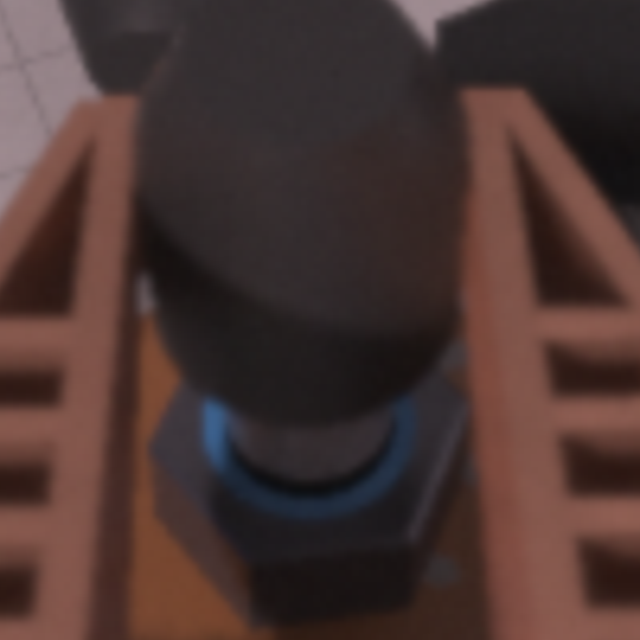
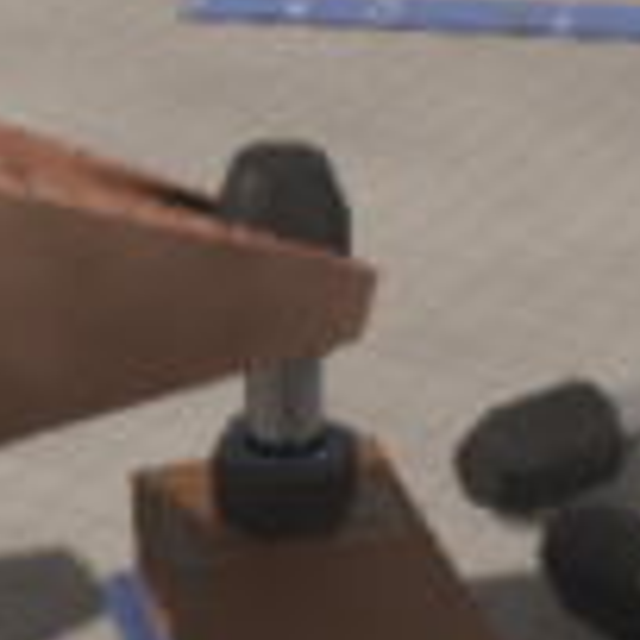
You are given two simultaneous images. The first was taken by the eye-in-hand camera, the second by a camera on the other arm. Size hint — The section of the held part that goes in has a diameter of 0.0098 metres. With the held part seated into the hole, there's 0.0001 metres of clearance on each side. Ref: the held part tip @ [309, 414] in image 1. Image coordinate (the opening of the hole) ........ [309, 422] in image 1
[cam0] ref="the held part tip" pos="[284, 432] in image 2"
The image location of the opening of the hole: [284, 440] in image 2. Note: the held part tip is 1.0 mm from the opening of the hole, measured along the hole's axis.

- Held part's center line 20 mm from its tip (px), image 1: [303, 230]
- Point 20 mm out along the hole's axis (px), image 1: [306, 240]
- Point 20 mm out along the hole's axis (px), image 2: [283, 292]
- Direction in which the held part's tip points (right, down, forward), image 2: [0.01, 0.81, 0.58]
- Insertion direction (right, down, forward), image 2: [0.01, 0.81, 0.59]
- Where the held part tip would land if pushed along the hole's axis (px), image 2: [284, 440]
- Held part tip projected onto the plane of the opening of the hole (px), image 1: [309, 423]
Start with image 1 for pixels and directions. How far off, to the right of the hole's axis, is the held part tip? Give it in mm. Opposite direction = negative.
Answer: 0
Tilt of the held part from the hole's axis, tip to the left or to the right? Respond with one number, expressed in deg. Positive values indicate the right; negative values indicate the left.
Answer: 0
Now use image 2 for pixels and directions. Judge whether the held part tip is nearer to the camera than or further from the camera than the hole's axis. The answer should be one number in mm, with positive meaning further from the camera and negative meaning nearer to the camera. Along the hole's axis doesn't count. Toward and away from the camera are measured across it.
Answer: 0
